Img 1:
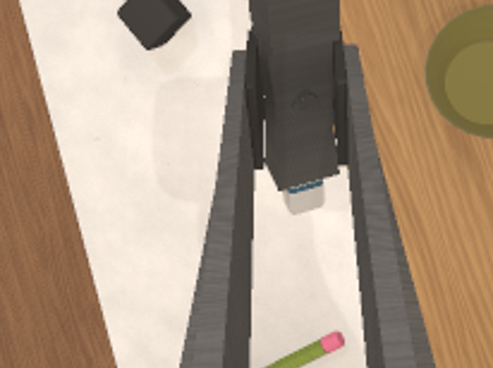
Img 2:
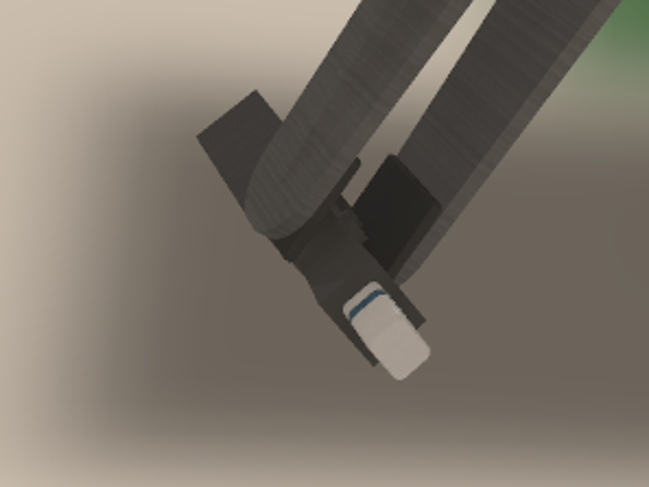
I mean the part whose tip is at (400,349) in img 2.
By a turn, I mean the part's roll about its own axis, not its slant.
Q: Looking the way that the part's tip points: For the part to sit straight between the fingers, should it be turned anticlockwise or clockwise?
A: Clockwise
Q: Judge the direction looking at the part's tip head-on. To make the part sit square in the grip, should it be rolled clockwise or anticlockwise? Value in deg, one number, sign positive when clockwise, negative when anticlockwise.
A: -19
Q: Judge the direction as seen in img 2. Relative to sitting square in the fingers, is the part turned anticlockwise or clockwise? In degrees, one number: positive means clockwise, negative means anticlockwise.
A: 19
